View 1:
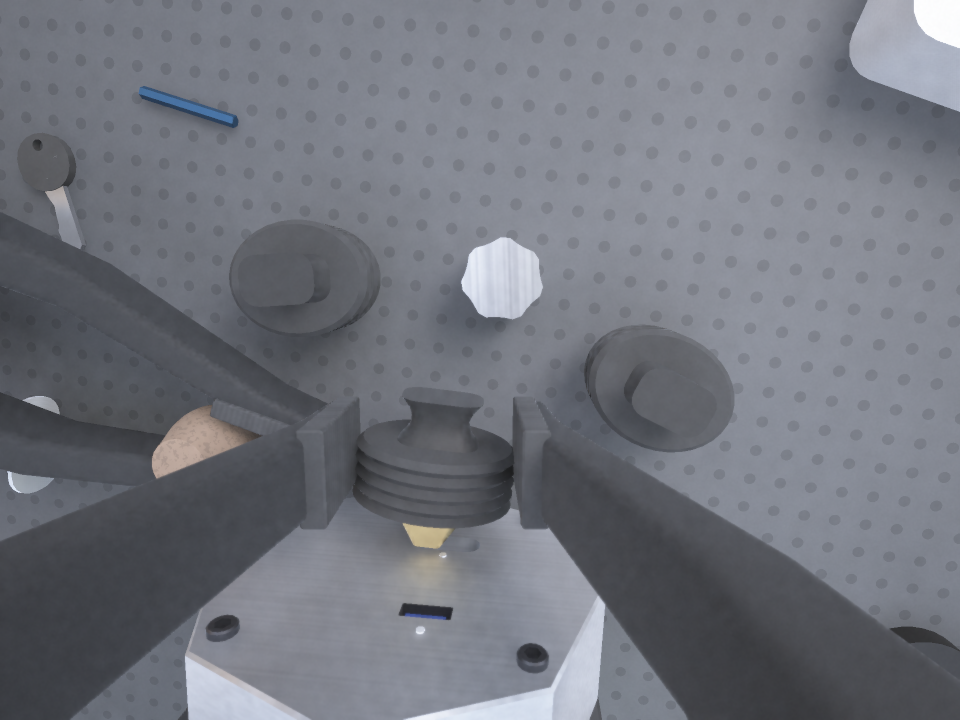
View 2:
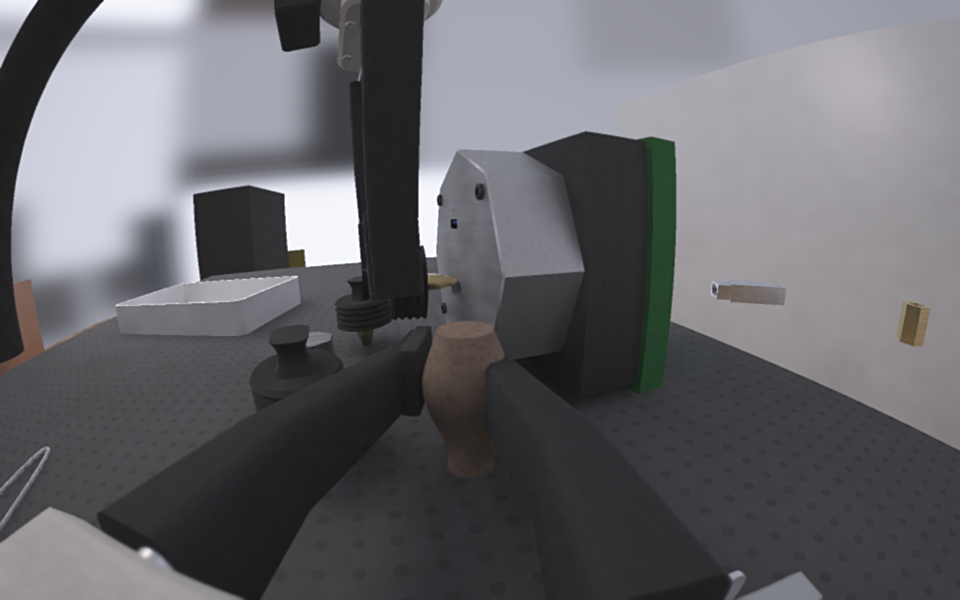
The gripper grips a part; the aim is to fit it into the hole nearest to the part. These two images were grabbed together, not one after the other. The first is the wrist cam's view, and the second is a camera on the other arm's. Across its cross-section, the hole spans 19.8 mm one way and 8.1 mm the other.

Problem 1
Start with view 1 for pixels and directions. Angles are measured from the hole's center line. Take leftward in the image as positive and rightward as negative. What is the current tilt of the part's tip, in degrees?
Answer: 5°
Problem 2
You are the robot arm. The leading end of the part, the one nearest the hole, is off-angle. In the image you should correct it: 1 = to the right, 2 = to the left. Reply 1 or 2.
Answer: 1
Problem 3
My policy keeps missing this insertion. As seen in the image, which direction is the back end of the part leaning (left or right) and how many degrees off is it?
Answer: Right, 5 degrees
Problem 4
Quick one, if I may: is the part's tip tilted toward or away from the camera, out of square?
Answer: Away
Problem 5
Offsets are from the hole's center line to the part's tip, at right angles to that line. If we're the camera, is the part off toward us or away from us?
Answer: toward us
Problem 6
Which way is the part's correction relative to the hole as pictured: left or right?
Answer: Right
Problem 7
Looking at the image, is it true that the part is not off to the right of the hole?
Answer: Yes
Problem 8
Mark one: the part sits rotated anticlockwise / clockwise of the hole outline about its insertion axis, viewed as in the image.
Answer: anticlockwise
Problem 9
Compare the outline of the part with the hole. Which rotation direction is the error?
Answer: Counterclockwise
